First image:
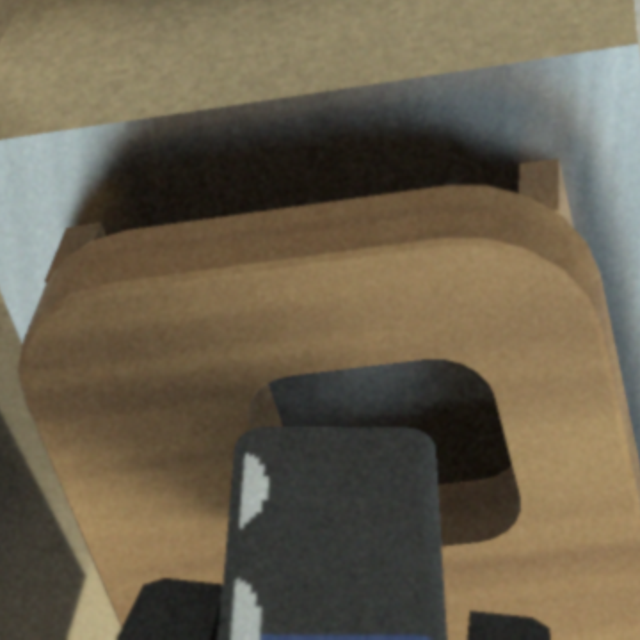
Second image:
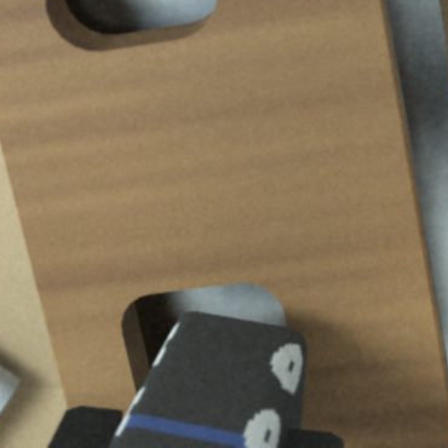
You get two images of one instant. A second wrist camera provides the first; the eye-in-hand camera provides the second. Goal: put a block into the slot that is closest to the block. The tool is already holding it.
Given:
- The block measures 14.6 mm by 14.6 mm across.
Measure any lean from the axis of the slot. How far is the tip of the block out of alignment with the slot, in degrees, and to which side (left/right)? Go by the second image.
5 degrees, right
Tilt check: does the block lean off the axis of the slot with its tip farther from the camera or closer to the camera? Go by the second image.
Closer
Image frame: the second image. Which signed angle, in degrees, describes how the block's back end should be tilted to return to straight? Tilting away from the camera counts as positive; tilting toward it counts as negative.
-3°
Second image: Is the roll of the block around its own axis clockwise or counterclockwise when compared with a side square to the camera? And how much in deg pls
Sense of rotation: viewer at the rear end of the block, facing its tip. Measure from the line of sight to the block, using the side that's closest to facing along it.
16° counterclockwise
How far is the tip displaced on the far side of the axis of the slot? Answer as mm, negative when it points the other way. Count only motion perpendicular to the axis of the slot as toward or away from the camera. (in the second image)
-1.5
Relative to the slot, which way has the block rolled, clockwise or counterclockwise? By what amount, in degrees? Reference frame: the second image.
15° clockwise
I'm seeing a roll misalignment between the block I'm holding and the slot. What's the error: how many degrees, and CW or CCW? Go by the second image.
15° CW
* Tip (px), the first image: [333, 502]
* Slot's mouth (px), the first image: [386, 461]
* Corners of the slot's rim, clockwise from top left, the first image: [234, 382], [483, 351], [530, 537], [296, 561]
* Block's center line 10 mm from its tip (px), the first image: [332, 608]
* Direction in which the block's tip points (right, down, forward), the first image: [-0.04, -0.46, 0.89]
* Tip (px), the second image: [238, 377]
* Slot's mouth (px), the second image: [211, 363]
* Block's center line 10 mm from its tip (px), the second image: [215, 433]
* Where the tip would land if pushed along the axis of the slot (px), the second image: [242, 360]
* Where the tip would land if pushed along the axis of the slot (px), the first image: [338, 467]
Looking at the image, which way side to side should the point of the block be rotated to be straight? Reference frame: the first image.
Right
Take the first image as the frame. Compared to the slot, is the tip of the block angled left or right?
Left.
